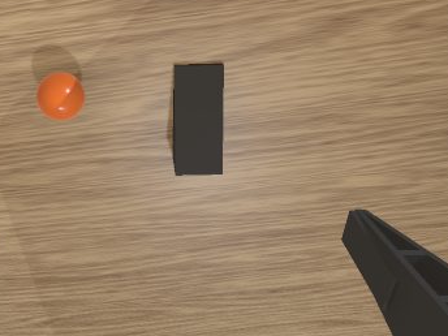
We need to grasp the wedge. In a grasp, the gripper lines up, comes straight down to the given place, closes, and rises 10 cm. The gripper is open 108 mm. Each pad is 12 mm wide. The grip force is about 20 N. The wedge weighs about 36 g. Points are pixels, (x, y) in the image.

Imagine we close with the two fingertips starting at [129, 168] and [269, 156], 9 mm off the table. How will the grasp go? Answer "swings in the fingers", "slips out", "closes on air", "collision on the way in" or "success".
success
